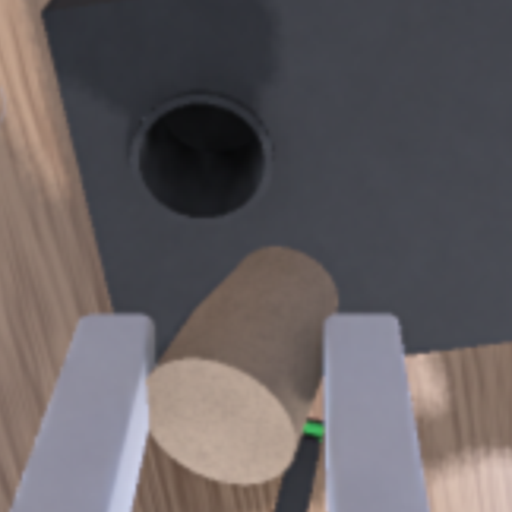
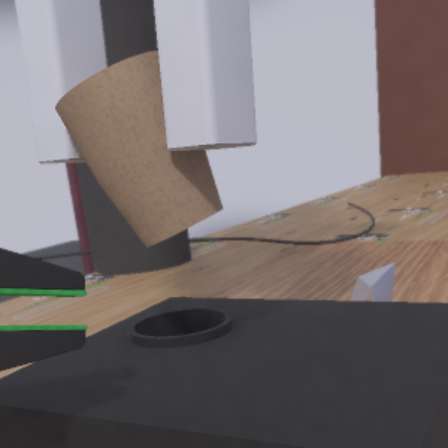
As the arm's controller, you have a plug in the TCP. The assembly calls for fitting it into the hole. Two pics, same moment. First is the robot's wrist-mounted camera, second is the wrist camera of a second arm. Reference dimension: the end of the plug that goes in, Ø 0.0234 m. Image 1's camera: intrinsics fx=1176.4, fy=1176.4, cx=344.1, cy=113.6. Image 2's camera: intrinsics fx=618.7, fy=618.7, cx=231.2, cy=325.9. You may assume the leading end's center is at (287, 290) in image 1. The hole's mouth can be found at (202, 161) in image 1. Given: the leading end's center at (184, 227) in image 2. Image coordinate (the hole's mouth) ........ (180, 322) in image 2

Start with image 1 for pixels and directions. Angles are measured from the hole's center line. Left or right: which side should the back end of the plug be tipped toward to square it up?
Right
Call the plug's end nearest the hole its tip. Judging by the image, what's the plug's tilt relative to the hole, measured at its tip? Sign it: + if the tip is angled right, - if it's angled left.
17°
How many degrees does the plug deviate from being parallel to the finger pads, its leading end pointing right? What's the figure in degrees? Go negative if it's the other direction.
18
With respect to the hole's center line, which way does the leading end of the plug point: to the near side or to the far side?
near side
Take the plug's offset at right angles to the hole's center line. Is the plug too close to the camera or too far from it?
Too far
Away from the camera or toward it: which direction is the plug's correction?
Toward the camera.
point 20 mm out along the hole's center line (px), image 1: (192, 208)
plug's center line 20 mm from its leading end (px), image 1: (246, 368)
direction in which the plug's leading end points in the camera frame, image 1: [0.29, -0.49, 0.82]
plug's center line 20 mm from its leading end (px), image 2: (140, 139)
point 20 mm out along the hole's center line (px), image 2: (169, 244)
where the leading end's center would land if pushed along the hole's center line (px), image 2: (199, 343)
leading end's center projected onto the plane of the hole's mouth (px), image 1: (289, 222)
